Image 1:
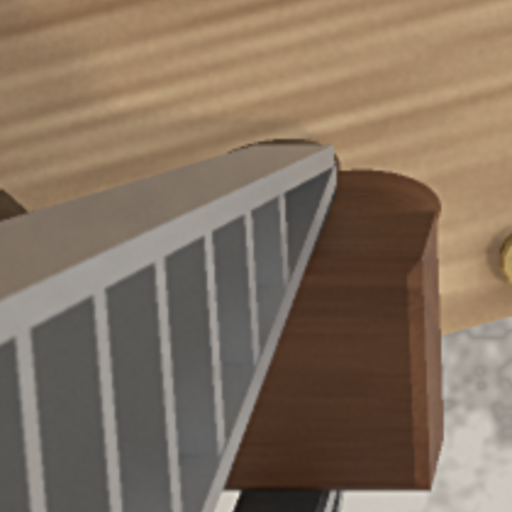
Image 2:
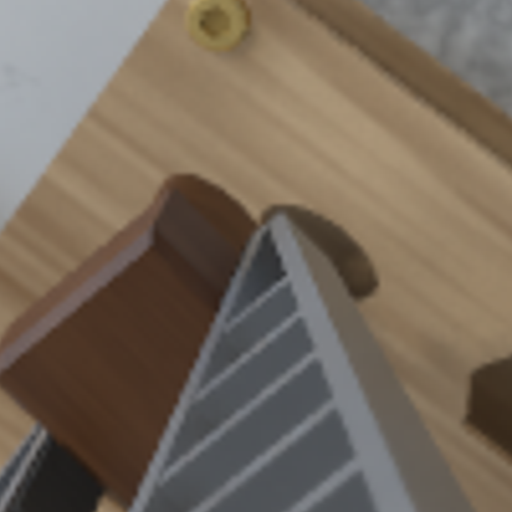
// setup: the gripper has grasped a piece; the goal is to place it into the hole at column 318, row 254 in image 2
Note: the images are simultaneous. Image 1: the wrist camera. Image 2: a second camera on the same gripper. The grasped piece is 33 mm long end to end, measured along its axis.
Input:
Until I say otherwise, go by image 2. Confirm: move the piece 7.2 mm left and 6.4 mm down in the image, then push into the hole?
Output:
Not yet. That move goes the wrong way. Tilt the piece's tail end 7° left and 4° up in the image, pivoting on its leading end. Twist it 13° counterclockwise, as seen from its tail end. Move the piece 7.2 mm right and 6.4 mm down in the image. Then slide it straight in.
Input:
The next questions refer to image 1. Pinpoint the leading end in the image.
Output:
(363,206)
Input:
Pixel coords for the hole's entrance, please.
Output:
(264,181)
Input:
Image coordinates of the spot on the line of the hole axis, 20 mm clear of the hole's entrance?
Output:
(248,262)
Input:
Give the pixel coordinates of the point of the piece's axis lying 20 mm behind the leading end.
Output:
(324,306)
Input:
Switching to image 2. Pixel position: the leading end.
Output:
(215,228)
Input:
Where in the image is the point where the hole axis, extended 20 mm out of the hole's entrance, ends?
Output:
(266,325)
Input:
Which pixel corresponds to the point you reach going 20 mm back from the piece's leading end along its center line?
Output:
(176,317)
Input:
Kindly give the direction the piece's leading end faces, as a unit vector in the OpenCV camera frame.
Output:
[0.00, -0.25, 0.97]
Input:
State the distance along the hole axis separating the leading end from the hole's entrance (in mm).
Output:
11.5 mm
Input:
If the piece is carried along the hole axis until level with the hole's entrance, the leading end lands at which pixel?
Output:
(248,192)
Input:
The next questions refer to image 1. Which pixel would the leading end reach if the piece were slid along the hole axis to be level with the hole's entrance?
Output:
(366,163)
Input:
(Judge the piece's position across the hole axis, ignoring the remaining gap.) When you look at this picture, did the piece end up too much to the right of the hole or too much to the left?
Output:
right
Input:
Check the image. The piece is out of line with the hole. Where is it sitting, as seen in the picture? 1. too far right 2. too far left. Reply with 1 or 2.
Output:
1
